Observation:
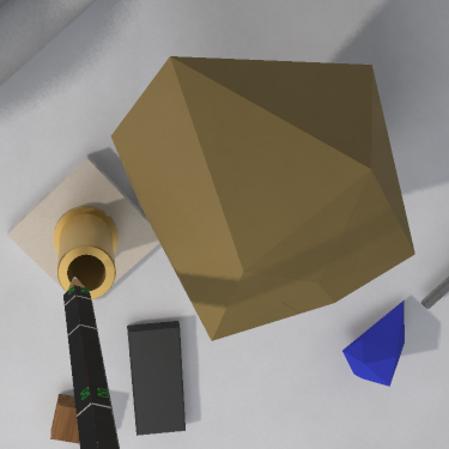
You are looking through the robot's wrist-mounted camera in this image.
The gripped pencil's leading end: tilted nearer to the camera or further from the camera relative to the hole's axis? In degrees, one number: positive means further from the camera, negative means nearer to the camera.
-1.2

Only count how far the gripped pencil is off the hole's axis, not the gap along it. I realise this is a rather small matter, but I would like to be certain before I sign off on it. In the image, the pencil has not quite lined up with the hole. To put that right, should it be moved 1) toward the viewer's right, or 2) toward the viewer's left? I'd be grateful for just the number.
1

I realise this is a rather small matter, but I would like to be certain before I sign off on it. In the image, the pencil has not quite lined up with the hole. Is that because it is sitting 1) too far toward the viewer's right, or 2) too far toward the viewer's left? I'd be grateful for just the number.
2

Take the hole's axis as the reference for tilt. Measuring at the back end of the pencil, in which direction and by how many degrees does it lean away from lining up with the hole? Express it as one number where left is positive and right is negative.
-3.5°
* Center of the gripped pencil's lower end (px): (74, 278)
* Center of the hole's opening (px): (86, 273)
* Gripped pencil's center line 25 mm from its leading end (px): (80, 313)
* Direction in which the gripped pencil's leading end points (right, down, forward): [-0.12, -0.45, 0.89]
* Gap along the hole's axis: 4.3 mm
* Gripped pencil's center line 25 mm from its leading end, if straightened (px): (74, 311)
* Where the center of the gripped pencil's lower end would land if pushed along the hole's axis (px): (74, 272)
